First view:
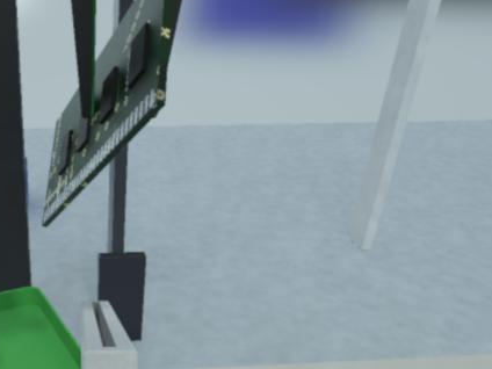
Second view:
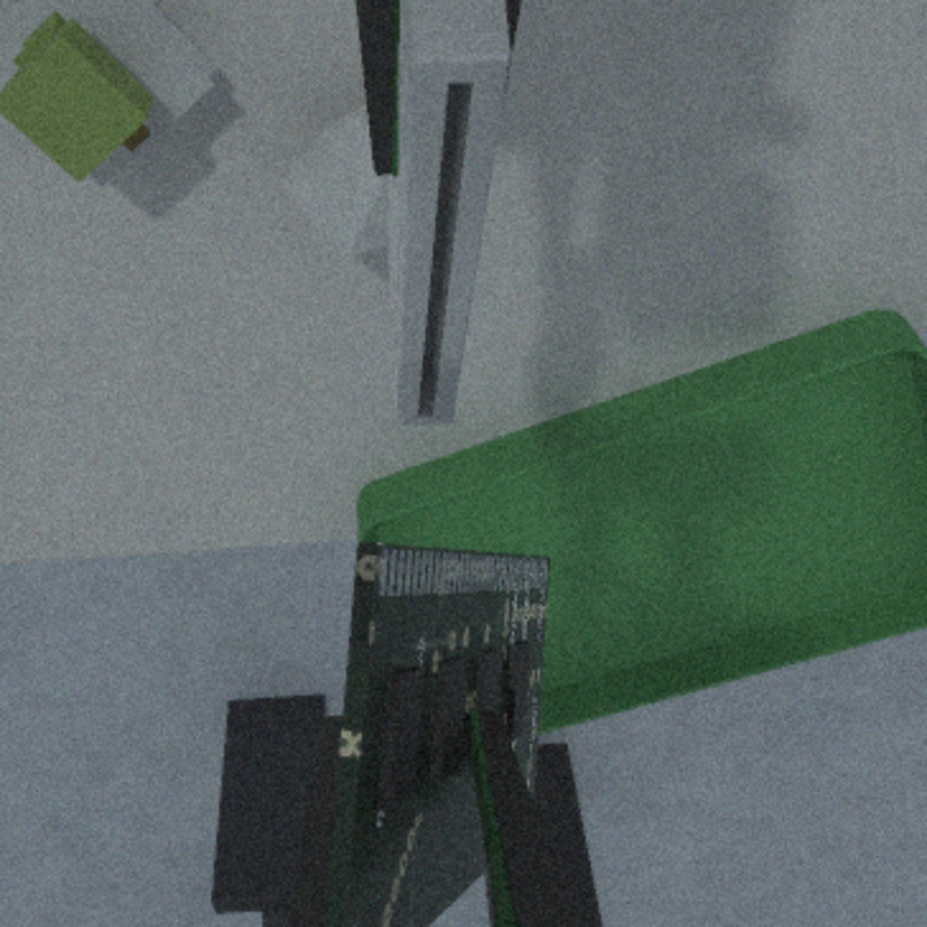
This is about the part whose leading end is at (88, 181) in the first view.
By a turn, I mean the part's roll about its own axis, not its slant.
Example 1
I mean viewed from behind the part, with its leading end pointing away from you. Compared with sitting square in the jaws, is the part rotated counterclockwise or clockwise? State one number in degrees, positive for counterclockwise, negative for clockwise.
21

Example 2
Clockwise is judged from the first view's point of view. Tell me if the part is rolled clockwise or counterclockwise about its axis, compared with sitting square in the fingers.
Clockwise

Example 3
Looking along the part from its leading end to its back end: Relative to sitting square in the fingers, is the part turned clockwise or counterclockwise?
Clockwise
